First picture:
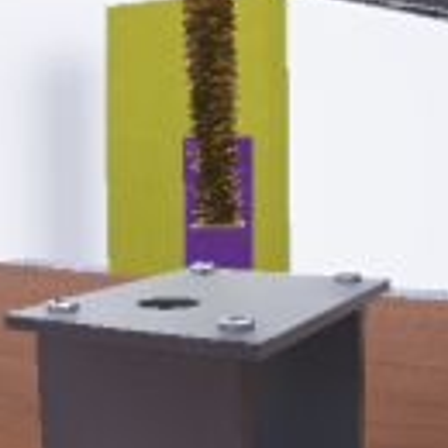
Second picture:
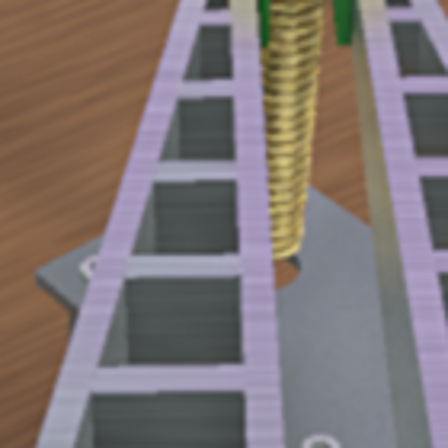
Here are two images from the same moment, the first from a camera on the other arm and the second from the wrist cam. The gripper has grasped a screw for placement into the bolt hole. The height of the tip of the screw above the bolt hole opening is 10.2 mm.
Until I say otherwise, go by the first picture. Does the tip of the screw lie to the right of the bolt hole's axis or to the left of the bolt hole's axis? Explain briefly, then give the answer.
Tip at (218, 227), bolt hole at (168, 303)
Gap along the axis ≈ 10.2 mm
Pushed straight in, it lands at (219, 299)
Its miss has a component of 50.8 px to the right
Scale that way ≈ 7.15 px/mm
Offset = 50.8 / 7.15 = 7.1 mm
Answer: right
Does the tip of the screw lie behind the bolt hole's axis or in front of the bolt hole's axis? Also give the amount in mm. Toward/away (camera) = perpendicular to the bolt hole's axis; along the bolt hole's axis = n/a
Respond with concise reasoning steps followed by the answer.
The first picture: tip at (218, 227), bolt hole at (168, 303)
The second picture: tip at (268, 239), bolt hole at (263, 265)
Let g be the gap along the axis, d the offset away from the first picture's camera, and s the offset to the right in the first picture
s ≈ 7.1 mm
In the first picture it looks 10.4 mm out along the axis: 0.98 g + 0.18 d - 0.01 s = 10.4
In the second picture it looks 0.4 mm across the axis (right is positive): 0.96 d - 0.28 s = 0.4
Solving: g = 10.2 mm, d = 2.5 mm
Answer: behind, 2.5 mm
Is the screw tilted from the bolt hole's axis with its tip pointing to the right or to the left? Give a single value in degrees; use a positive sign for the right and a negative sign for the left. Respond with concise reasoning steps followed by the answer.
Tip at (218, 227)
30 mm back along its center line: (209, 15)
If it were straight, that would be at (215, 14)
The difference has a component of 6.5 px to the left
At about 7.09 px/mm, that's 6.5 / 7.09 = 0.9 mm
Its upper end leans asin(0.9 / 30) = 2° that way, so its tip points to the right
Answer: 2
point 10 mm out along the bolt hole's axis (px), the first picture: (167, 231)
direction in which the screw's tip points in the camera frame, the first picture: [0.04, 1.00, 0.00]
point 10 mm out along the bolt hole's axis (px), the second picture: (266, 200)
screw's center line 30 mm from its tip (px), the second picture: (287, 19)
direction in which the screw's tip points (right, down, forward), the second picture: [-0.05, 0.88, 0.47]
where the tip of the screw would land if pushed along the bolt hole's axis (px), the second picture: (265, 307)
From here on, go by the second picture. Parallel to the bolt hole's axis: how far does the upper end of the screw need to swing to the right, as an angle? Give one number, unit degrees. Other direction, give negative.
-2
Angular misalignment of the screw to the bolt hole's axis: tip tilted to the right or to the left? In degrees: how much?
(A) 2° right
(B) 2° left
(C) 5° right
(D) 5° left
B
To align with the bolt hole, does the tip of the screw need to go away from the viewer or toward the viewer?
away
